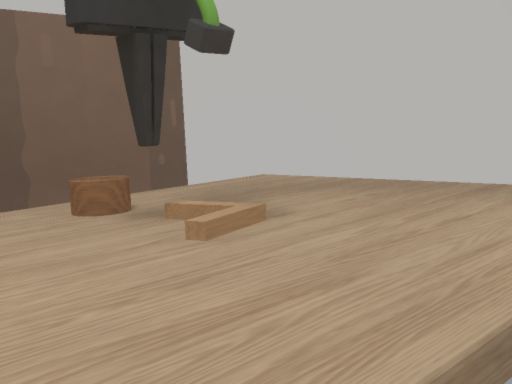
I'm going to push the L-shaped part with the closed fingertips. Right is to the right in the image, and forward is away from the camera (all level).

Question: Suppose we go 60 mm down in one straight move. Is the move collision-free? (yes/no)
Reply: yes
